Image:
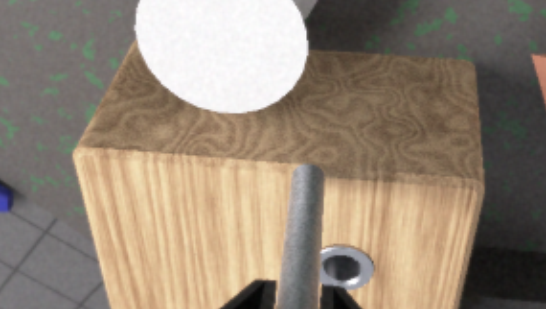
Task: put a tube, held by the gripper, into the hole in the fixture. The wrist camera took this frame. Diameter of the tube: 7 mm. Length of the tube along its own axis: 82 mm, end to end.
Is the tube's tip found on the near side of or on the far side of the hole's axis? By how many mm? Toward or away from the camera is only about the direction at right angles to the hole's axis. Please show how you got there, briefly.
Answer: Tip at (308, 178), hole at (342, 270)
Gap along the axis ≈ 1.5 mm
Pushed straight in, it lands at (309, 173)
Its miss has a component of 91.0 px to the near side
Scale that way ≈ 3.27 px/mm
Offset = 91.0 / 3.27 = 27.8 mm
Answer: Near side, 27.8 mm
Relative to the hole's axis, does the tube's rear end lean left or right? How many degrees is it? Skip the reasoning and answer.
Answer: Right, 3°
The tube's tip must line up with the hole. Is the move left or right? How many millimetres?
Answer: Right, 10.2 mm
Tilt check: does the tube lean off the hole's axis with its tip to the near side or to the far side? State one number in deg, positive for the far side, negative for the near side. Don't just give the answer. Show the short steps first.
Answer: If it were straight, the tube would be seen about 41° from end-on
It's seen about 33° from end-on
Its rear end leans 41 - 33 = 8° to the near side, so its tip points to the far side
Answer: 8
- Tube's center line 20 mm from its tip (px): (303, 237)
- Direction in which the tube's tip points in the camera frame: [0.07, -0.59, 0.80]
